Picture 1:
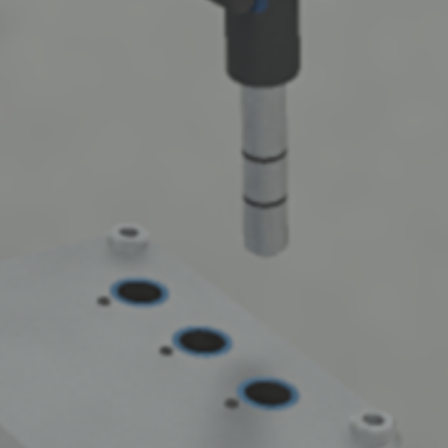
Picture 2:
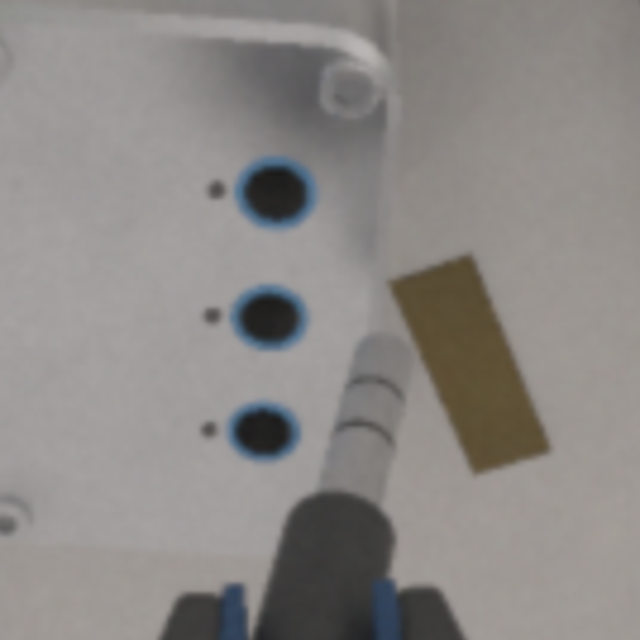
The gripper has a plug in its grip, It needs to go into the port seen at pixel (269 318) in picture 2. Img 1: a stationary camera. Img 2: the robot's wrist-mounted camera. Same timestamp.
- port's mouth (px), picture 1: (202, 341)
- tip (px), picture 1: (265, 248)
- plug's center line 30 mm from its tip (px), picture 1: (263, 68)
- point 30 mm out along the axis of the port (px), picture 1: (220, 151)
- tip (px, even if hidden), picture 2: (385, 352)
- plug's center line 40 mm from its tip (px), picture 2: (321, 608)
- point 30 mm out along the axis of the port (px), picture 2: (257, 483)
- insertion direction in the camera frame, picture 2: [-0.01, -0.59, 0.81]
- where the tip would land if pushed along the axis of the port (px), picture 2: (384, 301)
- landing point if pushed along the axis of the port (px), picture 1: (259, 311)

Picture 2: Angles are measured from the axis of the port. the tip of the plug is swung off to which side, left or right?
right

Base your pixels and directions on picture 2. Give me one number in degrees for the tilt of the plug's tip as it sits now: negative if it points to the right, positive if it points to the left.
-9°

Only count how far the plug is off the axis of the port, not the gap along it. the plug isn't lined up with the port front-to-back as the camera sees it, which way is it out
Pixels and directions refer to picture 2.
forward, toward the camera

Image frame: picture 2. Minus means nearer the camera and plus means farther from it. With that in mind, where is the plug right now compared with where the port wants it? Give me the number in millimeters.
-3 mm

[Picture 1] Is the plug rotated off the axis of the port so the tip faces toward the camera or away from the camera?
away
